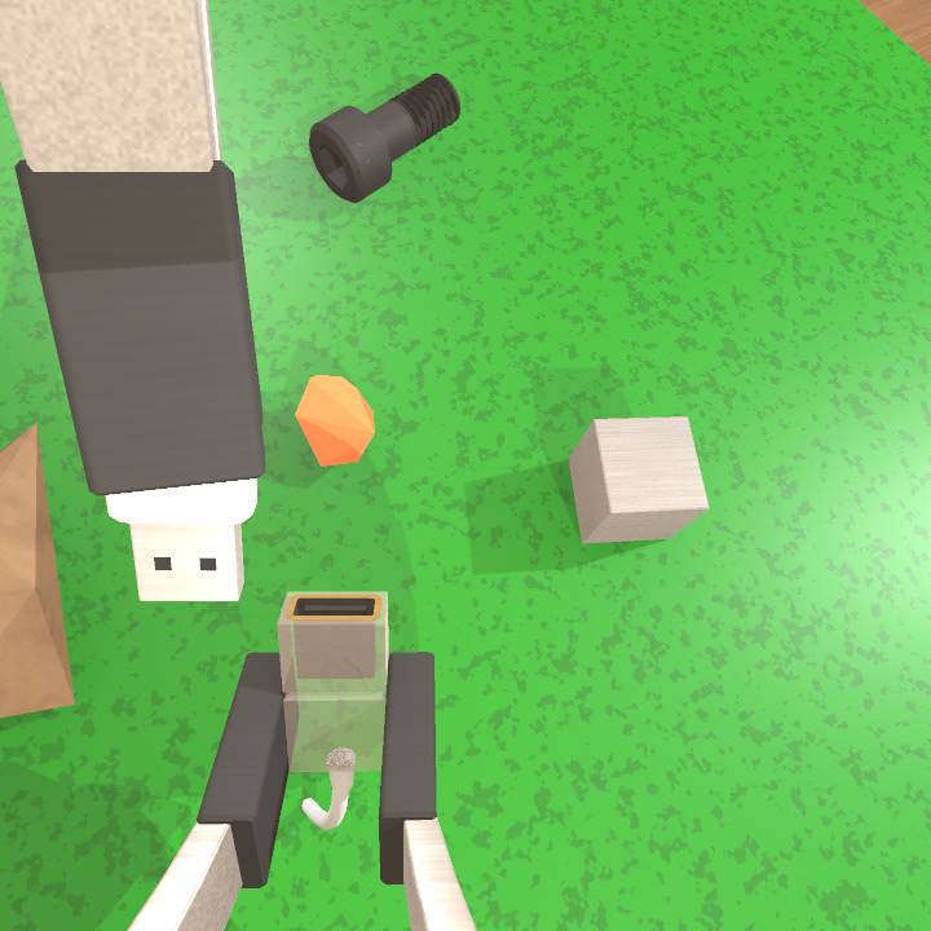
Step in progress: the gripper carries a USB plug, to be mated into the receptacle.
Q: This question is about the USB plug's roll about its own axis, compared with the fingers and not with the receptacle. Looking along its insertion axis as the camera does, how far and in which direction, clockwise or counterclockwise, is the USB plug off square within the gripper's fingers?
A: It's 9° clockwise off square in the fingers.
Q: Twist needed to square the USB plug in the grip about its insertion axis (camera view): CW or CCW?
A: CCW
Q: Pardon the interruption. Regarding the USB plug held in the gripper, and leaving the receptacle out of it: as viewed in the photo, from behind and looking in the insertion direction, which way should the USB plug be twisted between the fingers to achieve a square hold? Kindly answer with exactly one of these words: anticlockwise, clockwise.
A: anticlockwise
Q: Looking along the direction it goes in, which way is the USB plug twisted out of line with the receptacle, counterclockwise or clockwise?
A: It's twisted 3° counterclockwise out of line.
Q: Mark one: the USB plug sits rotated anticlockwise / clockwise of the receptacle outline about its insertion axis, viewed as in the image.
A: anticlockwise
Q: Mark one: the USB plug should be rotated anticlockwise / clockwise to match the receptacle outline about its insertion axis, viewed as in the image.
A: clockwise
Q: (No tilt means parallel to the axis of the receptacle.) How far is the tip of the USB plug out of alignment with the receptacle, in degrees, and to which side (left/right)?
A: 2 degrees, left
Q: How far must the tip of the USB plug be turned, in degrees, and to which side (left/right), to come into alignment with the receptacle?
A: 2 degrees, right
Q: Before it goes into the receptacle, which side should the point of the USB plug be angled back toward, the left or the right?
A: It should be angled back toward the right.
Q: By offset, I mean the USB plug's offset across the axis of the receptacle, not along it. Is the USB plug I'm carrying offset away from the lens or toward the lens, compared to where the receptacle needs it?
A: It's offset toward the lens.
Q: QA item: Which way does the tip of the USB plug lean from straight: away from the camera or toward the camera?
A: The tip leans 2° away from the camera.
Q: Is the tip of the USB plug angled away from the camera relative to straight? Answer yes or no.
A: yes
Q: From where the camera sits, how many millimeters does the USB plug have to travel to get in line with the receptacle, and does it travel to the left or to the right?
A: 18.9 mm, to the right
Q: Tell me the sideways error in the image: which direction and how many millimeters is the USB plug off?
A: Left, 18.9 mm
